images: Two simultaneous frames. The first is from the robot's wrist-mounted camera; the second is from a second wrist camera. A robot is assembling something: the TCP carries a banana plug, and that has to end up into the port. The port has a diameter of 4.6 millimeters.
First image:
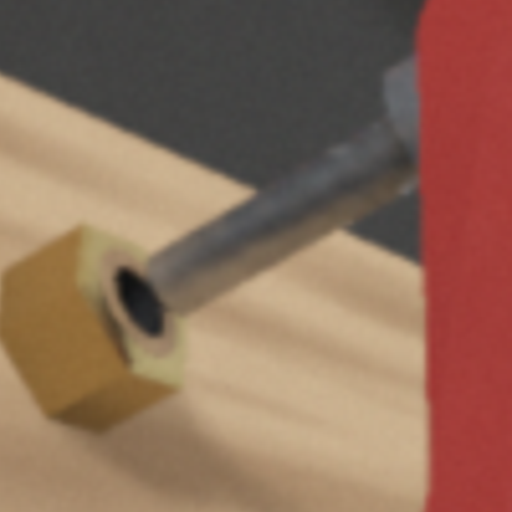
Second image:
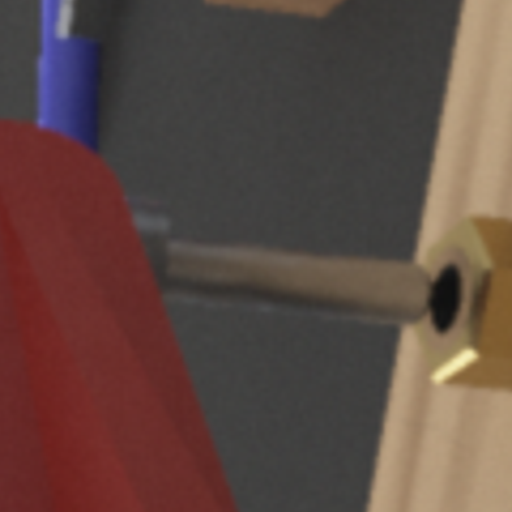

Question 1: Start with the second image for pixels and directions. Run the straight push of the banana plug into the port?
Yes. It's lined up and straight, so guide it straight in.
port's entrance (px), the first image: x=138, y=302
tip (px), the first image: x=160, y=289
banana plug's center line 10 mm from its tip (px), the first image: x=305, y=206
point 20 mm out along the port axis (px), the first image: x=434, y=133
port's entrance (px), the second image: x=446, y=298
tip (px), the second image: x=423, y=296
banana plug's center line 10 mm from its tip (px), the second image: x=271, y=279
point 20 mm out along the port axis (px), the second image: x=141, y=264
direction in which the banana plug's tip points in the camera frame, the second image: [0.99, 0.10, 0.10]
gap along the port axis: 2 mm
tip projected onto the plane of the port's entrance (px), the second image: x=446, y=298
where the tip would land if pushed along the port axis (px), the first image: x=138, y=302
